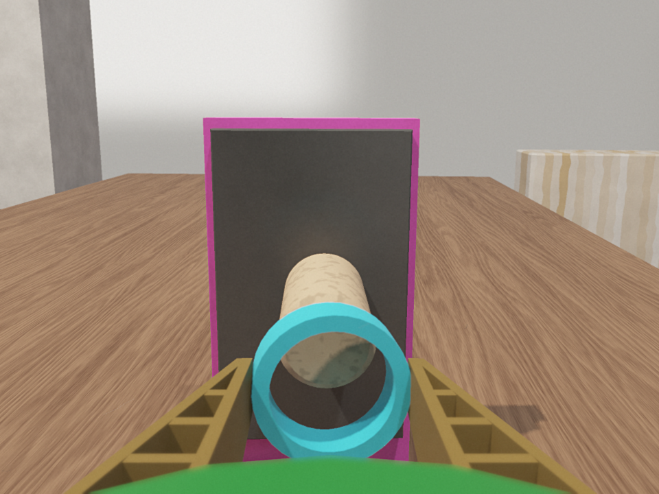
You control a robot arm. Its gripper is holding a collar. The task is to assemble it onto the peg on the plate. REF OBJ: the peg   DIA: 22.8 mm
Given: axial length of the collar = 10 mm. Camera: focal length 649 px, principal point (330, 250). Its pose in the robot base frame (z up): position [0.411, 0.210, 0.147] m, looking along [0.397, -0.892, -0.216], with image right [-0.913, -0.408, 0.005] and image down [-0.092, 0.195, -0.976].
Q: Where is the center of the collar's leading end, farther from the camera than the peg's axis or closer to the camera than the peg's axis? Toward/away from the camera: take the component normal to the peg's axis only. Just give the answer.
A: Farther

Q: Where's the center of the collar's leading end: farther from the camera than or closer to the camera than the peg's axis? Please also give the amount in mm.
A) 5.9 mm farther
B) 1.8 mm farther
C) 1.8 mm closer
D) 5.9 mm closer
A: A

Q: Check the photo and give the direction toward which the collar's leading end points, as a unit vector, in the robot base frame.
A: [0.51, -0.86, -0.03]

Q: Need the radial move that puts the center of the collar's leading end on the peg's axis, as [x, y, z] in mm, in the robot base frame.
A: [0.1, 0.0, 5.9]

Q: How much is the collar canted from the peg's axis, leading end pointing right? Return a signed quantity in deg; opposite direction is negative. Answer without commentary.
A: -5.1

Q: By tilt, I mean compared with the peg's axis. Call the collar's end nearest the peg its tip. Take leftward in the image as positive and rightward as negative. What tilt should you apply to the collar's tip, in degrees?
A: -5.1°

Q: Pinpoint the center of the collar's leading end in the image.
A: (327, 374)

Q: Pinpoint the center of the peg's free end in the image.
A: (326, 344)

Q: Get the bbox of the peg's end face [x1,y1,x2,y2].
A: [284, 303, 369, 384]

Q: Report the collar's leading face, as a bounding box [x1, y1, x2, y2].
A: [252, 302, 400, 443]

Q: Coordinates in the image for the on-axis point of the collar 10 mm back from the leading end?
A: (332, 392)

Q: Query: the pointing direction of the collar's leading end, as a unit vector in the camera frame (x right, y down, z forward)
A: [-0.11, -0.19, 0.98]

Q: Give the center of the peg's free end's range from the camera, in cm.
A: 14.8 cm

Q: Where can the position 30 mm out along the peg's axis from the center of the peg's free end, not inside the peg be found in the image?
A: (329, 403)

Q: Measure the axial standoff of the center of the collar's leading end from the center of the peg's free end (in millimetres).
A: 3.0 mm

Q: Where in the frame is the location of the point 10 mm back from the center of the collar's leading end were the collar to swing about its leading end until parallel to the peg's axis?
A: (328, 393)

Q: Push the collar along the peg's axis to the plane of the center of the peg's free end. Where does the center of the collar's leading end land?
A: (327, 368)

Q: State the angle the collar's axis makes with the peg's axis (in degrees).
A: 5.3 degrees
